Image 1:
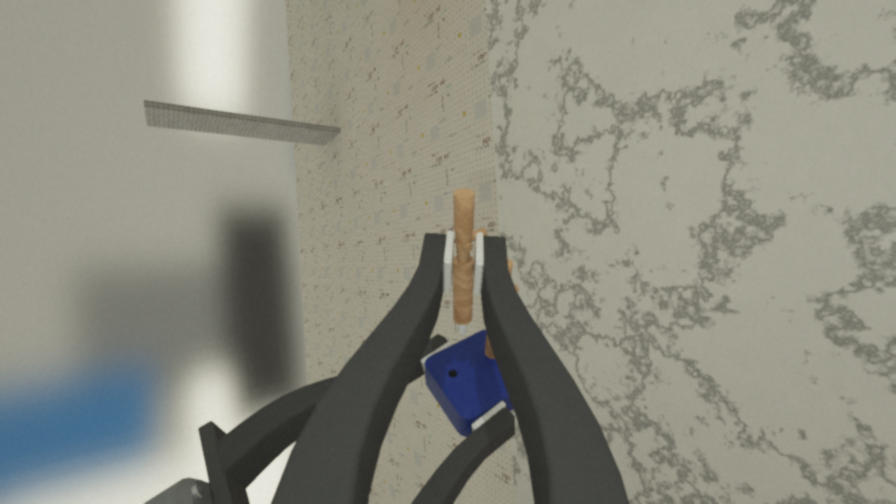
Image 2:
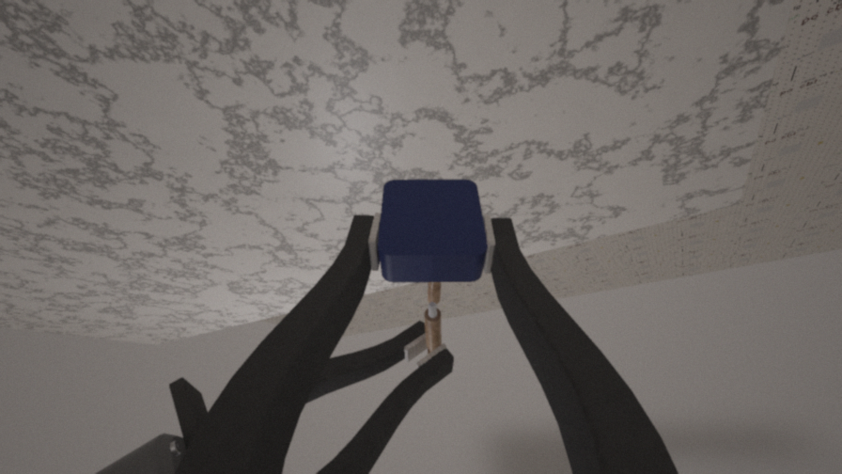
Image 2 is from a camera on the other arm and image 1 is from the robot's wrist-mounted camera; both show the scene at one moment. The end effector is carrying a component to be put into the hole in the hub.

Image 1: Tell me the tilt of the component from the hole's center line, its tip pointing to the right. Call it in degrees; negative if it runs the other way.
+2
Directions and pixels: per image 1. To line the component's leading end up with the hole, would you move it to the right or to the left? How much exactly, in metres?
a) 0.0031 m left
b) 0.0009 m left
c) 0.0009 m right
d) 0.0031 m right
a
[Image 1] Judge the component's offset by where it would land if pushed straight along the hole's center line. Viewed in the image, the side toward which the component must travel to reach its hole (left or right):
Left
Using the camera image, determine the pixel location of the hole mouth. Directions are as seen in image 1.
(452, 373)
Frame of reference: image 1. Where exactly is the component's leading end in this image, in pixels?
(462, 332)
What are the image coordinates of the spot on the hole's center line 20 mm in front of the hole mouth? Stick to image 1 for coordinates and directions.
(454, 343)
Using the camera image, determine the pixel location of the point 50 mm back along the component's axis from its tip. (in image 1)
(463, 222)
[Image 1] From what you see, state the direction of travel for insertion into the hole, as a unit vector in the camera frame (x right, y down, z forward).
[-0.02, 0.79, 0.61]
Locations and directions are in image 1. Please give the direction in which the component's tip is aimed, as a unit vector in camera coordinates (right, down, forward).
[0.01, 0.81, 0.58]
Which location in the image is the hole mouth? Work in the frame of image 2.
(439, 267)
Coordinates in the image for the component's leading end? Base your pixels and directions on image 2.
(432, 304)
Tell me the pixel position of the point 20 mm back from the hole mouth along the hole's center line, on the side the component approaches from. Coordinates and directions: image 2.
(437, 299)
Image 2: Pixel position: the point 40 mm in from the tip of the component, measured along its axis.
(434, 349)
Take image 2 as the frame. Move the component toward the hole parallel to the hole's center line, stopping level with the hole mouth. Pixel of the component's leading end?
(434, 262)
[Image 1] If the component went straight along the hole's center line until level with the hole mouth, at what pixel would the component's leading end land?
(460, 374)
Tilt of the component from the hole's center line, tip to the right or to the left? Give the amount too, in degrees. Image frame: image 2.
Left, 3 deg
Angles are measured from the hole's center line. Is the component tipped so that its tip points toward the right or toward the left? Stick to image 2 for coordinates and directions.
Its tip points toward the left.
